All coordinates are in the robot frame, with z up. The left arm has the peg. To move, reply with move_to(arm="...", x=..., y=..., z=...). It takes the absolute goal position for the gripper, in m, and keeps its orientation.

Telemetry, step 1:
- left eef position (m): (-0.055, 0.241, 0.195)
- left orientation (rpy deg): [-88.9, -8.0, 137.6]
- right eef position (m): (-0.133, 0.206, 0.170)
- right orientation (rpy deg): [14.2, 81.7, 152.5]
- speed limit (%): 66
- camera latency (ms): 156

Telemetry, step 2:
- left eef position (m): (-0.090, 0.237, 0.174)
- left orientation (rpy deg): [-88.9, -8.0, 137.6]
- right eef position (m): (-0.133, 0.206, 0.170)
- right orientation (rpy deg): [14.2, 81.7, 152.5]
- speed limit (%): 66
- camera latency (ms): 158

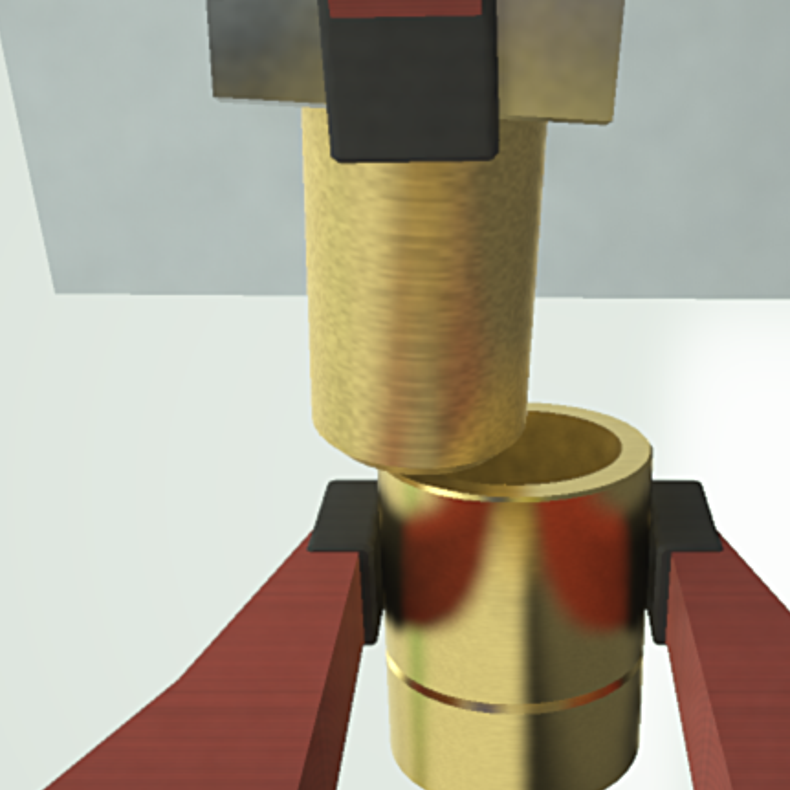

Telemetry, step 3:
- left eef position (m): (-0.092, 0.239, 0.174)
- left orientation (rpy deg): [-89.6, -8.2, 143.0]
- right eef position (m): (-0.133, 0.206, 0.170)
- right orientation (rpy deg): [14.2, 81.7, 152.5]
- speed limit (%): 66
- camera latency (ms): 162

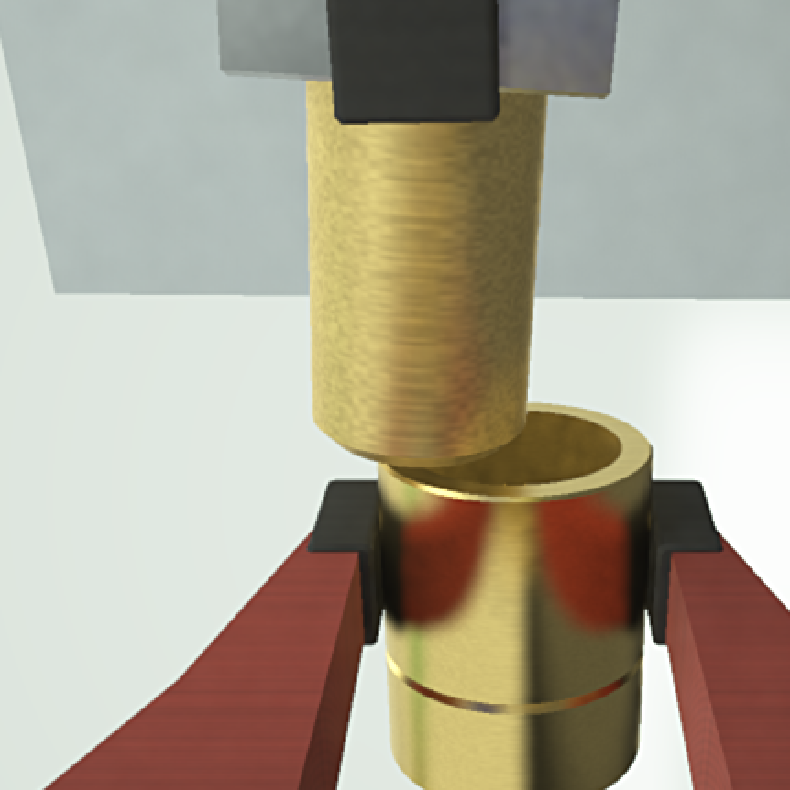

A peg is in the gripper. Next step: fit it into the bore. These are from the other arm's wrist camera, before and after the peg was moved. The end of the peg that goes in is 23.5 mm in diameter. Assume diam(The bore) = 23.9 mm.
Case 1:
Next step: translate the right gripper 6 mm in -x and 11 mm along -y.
move_to(arm="right", x=-0.139, y=0.195, z=0.170)
